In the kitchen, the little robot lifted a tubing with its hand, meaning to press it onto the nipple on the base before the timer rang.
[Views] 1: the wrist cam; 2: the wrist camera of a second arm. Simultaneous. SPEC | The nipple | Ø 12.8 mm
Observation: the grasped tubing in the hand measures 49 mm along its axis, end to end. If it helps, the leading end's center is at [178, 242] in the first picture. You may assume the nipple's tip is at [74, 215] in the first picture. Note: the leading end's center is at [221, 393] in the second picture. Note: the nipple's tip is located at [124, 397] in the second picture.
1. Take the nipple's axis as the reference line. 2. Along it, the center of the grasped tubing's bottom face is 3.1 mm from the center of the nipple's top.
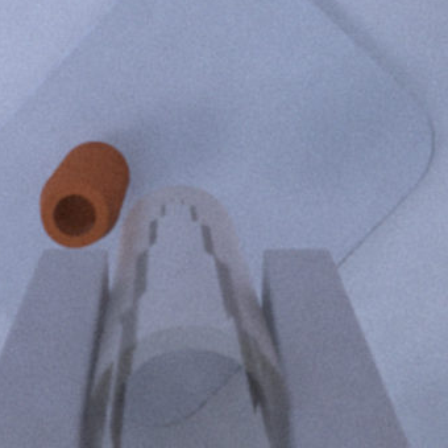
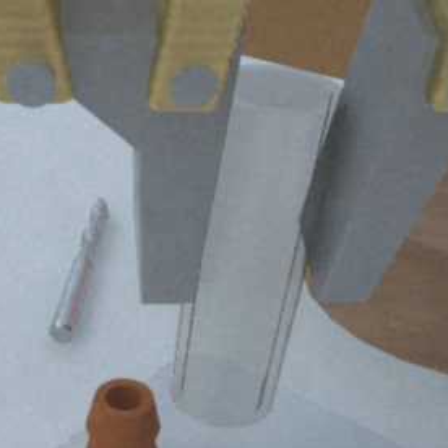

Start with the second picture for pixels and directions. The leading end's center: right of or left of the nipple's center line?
right
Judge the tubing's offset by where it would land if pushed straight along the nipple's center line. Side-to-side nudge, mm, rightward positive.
-15.7 mm
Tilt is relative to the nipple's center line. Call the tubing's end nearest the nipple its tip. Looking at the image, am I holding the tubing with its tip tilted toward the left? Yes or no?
Yes
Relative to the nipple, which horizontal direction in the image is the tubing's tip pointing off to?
Left
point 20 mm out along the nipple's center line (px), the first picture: [51, 260]
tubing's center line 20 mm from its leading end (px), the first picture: [181, 294]
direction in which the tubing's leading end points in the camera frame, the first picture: [-0.03, -0.09, 1.00]
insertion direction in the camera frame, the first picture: [0.00, -0.09, 1.00]
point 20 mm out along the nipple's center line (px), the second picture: [128, 296]
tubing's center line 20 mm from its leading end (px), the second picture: [240, 288]
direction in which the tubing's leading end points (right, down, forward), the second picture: [-0.06, 0.76, 0.65]
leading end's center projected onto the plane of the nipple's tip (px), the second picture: [219, 407]
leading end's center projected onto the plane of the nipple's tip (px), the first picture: [178, 235]
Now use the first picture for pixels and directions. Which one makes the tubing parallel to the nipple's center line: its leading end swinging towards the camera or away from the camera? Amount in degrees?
0°
